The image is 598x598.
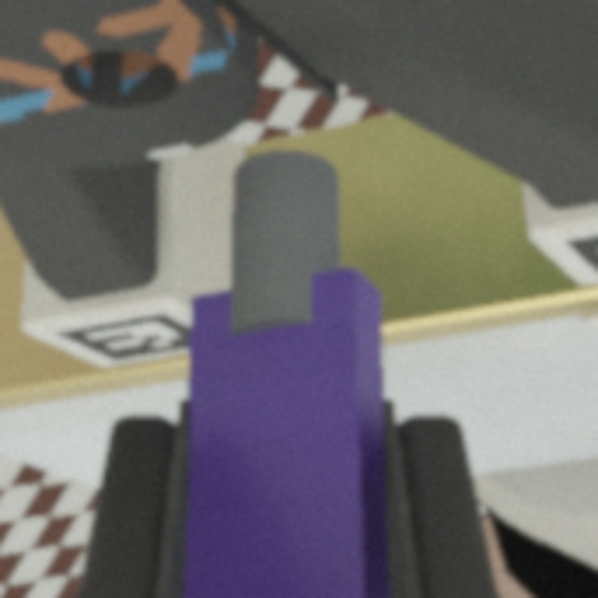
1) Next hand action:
Shift the gripped insert 12 mm left and 4 mm towards the camera. Then push it straight in.
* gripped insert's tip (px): (285, 172)
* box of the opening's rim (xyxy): [60, 49, 179, 108]
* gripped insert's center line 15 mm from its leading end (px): (285, 403)
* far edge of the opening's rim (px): (121, 108)
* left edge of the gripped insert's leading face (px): (232, 171)
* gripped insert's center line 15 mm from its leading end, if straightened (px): (285, 403)
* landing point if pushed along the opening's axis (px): (285, 108)
